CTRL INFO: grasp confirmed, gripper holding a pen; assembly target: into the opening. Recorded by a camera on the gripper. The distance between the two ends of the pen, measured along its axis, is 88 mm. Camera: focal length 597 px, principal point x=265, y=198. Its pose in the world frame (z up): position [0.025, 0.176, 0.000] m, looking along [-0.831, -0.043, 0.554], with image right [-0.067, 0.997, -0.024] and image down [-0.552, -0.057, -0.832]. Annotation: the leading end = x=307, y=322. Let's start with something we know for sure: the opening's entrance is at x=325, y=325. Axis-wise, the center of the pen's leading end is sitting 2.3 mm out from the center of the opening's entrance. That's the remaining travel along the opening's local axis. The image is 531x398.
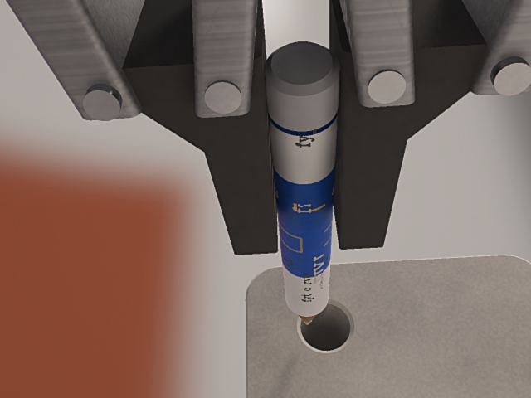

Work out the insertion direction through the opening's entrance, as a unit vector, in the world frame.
[-1.00, 0.00, 0.00]

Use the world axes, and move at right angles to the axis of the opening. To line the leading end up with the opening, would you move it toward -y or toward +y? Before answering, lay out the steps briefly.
Move to the right ≈ 4.5 mm, along [0.00, 1.00, -0.08]
Move away from the viewer ≈ 0.4 mm, along [0.00, 0.08, 1.00]
y: 4.5 × 1.0 + 0.4 × 0.08 = 4.5 mm
Final answer: +y

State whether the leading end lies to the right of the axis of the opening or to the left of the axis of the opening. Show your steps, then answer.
Leading end at x=307, y=322, opening at x=325, y=325
Gap along the axis ≈ 2.3 mm
Pushed straight in, it lands at x=307, y=326
Its miss has a component of 17.9 px to the left
Scale that way ≈ 3.95 px/mm
Offset = 17.9 / 3.95 = 4.5 mm
Final answer: left

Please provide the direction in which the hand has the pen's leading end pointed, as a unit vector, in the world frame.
[-1.00, 0.00, 0.00]
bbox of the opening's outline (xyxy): [300, 302, 350, 349]
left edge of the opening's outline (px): x=300, y=324
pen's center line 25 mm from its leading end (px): x=306, y=279
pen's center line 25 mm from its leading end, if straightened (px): x=306, y=279
